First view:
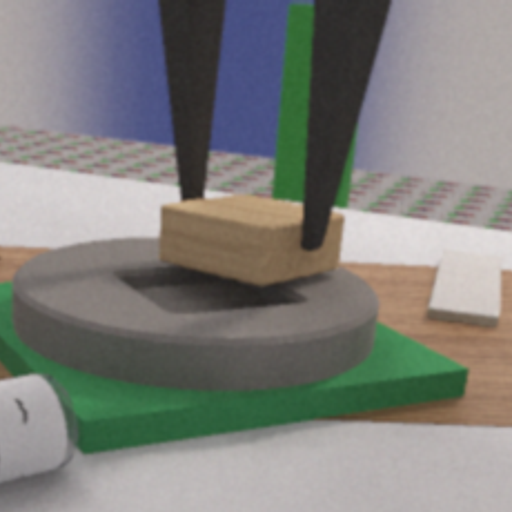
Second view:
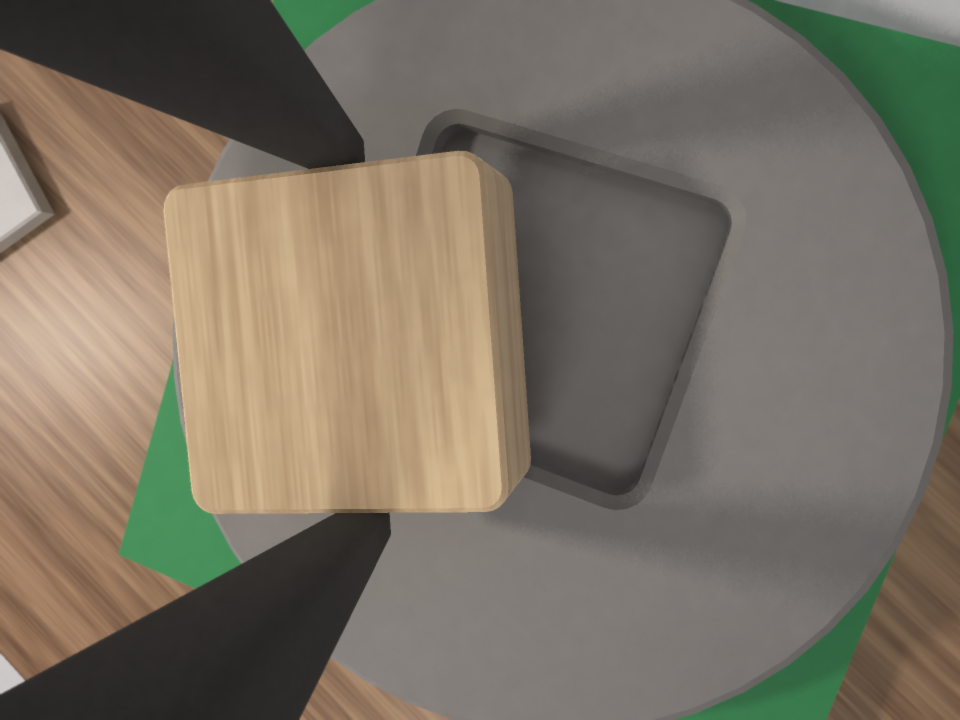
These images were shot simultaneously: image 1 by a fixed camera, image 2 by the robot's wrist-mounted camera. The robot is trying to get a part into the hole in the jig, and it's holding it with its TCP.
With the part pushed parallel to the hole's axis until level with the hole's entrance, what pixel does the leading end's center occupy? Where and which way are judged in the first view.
(248,272)

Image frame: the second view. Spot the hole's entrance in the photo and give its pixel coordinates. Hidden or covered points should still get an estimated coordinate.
(534,308)

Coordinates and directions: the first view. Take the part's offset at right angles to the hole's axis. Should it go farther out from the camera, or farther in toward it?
Farther in toward the camera, 23 mm.

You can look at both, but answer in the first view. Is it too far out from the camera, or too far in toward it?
Too far out from the camera, 23 mm.

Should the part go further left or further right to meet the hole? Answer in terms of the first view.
left

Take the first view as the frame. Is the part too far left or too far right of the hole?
right

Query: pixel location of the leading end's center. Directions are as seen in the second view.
(377,336)

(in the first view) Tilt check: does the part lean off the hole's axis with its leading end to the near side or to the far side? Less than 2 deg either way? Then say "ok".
Near side

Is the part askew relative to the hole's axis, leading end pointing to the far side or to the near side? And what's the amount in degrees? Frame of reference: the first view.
Near side, 2 deg

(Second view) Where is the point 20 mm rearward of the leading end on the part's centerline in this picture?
(328,343)

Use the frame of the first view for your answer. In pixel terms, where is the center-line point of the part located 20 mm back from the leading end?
(253,210)

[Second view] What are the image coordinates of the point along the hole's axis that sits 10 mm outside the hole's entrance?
(526,307)

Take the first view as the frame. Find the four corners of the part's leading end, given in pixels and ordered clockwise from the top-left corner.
(157,260), (239,245), (339,268), (261,286)

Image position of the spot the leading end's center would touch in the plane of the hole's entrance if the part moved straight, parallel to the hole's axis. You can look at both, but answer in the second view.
(382,335)

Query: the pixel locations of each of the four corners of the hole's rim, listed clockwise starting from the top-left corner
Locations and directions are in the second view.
(440,114), (741,204), (631,505), (351,400)

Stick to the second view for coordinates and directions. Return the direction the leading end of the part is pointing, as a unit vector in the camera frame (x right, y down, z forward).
[0.23, -0.09, 0.97]

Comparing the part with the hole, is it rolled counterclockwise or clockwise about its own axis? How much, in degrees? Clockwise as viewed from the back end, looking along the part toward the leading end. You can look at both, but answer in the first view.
Counterclockwise, 22 deg

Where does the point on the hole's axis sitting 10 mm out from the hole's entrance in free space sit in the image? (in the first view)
(210,258)

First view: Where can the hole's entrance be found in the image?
(208,286)

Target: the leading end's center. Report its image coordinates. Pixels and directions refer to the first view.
(249,264)

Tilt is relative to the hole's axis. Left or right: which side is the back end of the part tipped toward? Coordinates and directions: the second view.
Left

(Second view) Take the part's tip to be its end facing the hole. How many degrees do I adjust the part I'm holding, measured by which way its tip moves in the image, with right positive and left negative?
-2°
